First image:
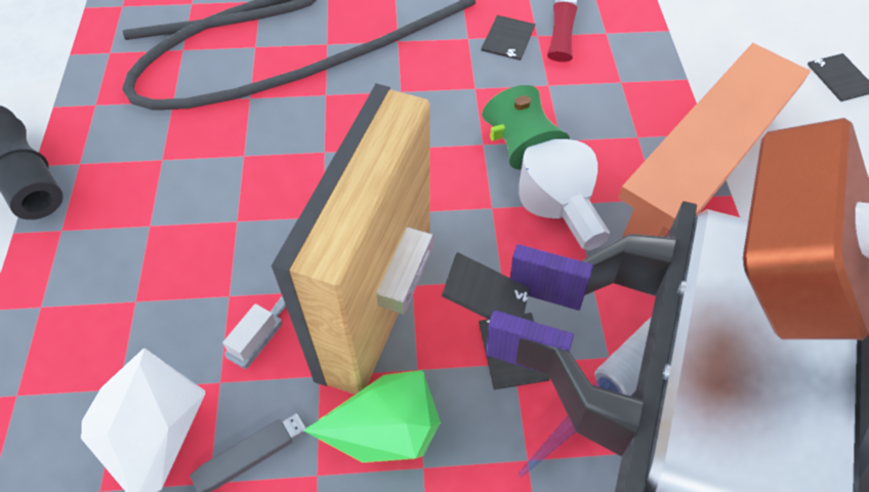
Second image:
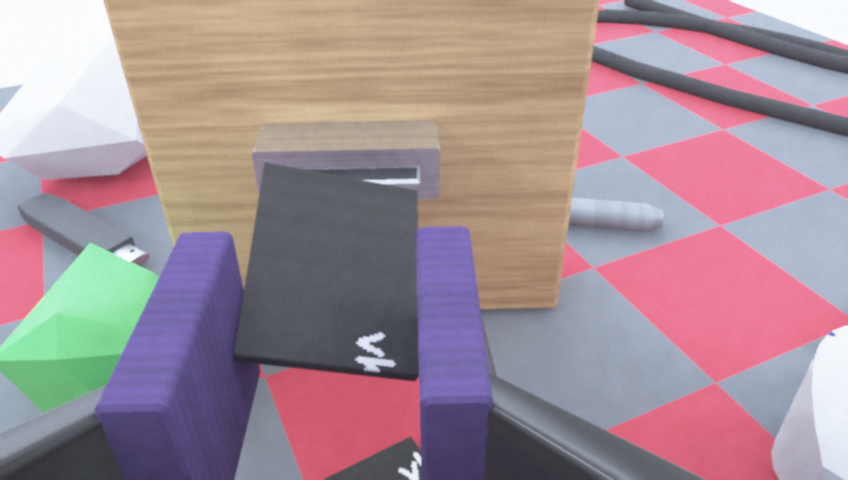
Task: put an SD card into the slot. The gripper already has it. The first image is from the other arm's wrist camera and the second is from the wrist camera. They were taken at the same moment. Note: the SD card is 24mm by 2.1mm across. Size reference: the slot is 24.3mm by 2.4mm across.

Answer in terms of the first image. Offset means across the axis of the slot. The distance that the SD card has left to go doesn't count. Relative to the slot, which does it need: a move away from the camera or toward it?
away

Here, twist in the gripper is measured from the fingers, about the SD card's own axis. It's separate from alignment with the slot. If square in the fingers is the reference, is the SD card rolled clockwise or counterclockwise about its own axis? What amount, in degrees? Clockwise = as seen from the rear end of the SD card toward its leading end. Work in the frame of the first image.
18 degrees clockwise

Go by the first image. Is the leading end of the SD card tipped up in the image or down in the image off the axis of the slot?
up

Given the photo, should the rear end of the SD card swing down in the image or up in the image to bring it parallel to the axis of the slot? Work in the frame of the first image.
up

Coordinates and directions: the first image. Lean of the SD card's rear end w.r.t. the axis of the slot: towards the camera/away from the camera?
away

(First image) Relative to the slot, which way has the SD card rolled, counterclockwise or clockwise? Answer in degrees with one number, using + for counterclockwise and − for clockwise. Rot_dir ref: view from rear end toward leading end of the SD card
-18
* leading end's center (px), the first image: [449, 273]
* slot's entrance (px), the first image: [418, 273]
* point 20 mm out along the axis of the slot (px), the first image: [467, 289]
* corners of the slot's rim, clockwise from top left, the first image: [429, 247], [429, 250], [407, 301], [407, 298]
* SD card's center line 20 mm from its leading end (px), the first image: [496, 296]
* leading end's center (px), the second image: [341, 179]
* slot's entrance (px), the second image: [348, 176]
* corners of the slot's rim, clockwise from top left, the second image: [278, 171], [416, 168], [417, 180], [279, 183]
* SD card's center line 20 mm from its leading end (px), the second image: [334, 289]
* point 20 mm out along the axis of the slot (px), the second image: [339, 244]
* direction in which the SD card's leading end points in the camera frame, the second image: [-0.02, -0.81, 0.58]
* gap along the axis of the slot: 12 mm
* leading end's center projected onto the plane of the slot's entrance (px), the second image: [347, 142]
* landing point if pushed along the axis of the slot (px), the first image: [418, 263]
